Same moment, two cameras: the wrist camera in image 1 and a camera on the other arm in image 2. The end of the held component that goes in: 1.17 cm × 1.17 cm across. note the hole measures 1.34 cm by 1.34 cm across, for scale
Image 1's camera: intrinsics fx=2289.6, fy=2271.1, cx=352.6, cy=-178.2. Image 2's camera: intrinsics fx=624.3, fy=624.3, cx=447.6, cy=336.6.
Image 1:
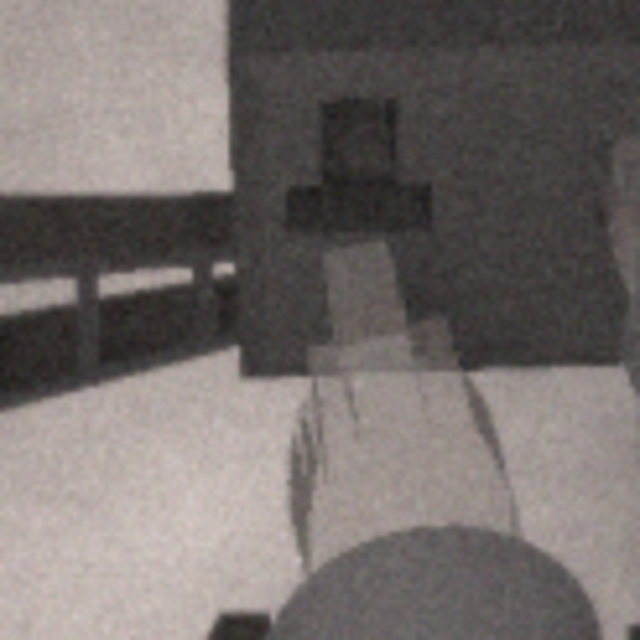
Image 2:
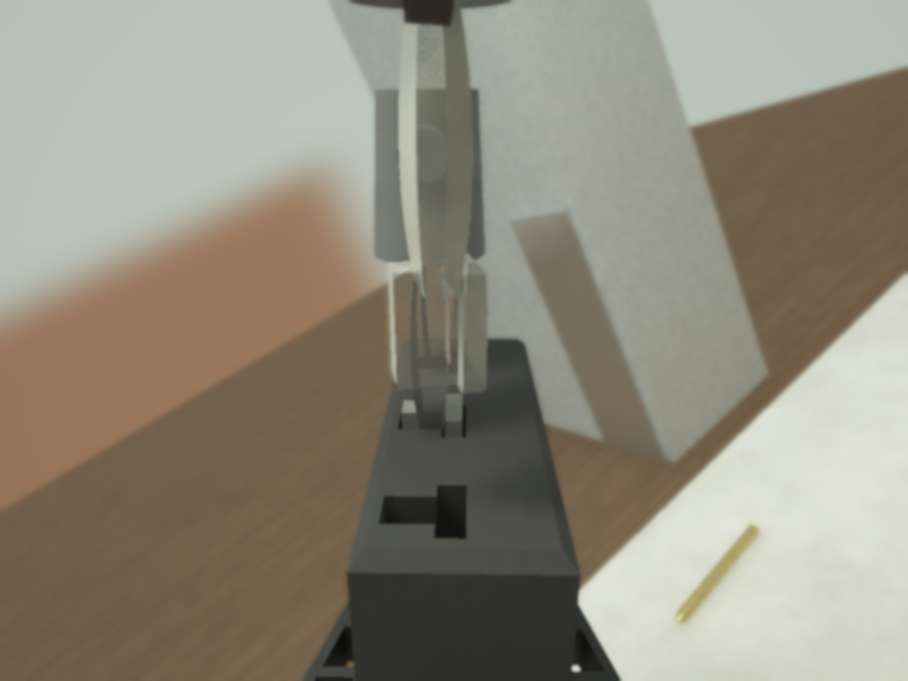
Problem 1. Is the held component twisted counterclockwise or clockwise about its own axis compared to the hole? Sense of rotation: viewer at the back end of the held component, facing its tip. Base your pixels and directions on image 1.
Counterclockwise
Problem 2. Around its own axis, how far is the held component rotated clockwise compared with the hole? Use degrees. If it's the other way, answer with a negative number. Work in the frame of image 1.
-12.9
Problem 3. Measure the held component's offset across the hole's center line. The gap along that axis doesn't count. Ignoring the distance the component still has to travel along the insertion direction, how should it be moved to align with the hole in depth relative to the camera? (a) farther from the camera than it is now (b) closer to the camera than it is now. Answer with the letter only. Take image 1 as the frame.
b
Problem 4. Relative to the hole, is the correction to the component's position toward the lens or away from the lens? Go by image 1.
Toward the lens
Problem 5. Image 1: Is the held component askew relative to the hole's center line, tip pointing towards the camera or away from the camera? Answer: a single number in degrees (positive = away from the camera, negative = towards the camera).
-0.2
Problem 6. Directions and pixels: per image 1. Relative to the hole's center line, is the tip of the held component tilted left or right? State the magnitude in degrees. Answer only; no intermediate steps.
0.1 deg left
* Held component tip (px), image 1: (369, 305)
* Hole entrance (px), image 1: (358, 166)
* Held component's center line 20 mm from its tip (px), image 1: (391, 432)
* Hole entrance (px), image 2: (423, 509)
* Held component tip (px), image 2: (435, 378)
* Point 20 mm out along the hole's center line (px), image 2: (421, 395)
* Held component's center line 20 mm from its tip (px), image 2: (433, 238)
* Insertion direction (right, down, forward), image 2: [0.01, 0.93, 0.37]
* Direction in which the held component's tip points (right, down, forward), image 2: [0.00, 0.93, 0.36]
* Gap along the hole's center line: 23.1 mm
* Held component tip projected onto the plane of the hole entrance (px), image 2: (437, 513)
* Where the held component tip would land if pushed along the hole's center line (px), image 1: (350, 188)
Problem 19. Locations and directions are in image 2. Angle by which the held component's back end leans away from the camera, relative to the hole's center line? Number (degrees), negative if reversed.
0.1
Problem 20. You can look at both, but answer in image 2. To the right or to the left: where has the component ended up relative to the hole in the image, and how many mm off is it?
To the right, 2.1 mm
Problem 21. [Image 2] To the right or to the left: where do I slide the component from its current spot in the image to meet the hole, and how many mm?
To the left, 2.1 mm
